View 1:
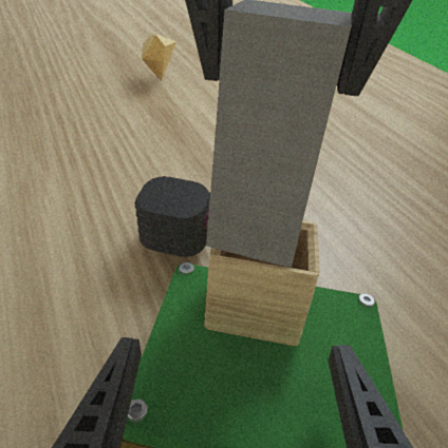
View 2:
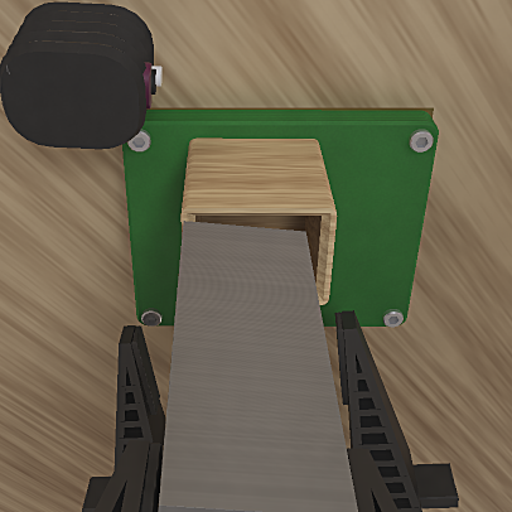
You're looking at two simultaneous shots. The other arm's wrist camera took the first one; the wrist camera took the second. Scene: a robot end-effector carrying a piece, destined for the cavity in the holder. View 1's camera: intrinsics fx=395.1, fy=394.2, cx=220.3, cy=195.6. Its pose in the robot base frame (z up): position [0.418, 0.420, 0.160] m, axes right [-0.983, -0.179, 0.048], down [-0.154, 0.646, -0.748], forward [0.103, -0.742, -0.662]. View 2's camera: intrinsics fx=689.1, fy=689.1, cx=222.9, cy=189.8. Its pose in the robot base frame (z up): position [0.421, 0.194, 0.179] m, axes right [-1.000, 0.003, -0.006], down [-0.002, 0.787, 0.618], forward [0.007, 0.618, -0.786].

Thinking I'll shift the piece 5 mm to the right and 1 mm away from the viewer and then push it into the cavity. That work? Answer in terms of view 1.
No. Roll the piece 6 degrees anticlockwise, as seen from its tail end. Then make that move, and slide it straight in.

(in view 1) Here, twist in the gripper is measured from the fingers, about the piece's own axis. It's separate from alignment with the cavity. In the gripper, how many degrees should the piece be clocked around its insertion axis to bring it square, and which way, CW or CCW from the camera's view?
5° CCW

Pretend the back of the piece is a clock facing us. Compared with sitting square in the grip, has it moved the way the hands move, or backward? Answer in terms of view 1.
It has moved the way the hands move, 5°.

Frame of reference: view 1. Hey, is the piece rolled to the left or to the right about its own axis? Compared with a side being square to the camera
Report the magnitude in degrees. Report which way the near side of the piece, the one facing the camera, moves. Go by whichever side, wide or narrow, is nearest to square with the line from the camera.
left, 6 degrees
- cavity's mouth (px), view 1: (266, 238)
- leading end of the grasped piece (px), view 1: (254, 237)
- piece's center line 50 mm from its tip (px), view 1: (275, 111)
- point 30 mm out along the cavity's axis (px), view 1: (279, 169)
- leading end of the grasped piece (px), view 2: (239, 262)
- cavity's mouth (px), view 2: (257, 258)
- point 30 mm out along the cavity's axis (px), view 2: (262, 339)
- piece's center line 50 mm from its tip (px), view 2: (245, 417)
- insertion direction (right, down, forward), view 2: [0.01, -0.50, 0.86]
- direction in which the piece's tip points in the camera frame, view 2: [0.00, -0.51, 0.86]
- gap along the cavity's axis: 0 mm
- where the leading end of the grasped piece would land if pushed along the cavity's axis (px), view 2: (239, 261)
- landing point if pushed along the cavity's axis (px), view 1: (254, 238)
